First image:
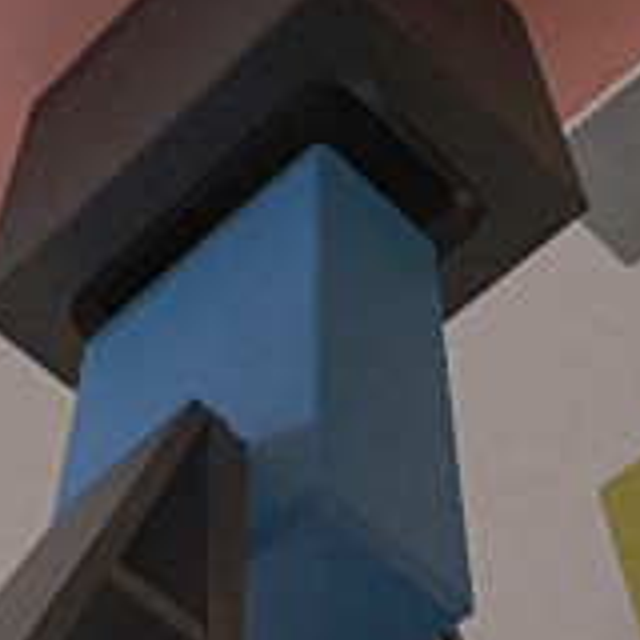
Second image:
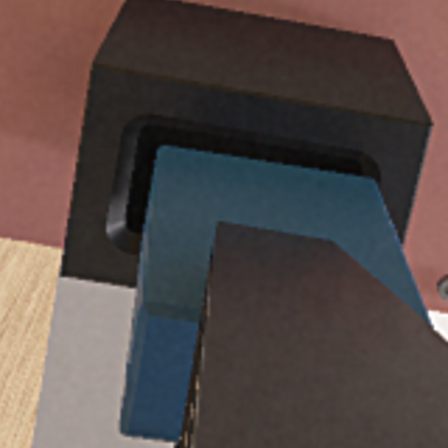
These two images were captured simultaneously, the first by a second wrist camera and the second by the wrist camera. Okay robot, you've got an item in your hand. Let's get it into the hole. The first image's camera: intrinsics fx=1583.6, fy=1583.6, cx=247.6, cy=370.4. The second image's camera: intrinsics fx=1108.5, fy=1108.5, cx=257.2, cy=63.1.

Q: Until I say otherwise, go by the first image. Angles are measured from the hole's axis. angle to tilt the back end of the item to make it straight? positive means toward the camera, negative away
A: +2°
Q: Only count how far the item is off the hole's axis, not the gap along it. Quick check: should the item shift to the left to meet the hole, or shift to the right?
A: It should shift to the right.
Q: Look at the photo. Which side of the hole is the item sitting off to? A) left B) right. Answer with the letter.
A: A
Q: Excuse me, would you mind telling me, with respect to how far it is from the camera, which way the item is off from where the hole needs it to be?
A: Too far from the camera
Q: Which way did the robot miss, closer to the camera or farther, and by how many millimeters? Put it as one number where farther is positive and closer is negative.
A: +1.6 mm
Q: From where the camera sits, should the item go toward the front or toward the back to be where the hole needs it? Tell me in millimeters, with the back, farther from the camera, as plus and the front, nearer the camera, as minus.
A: -1.6 mm
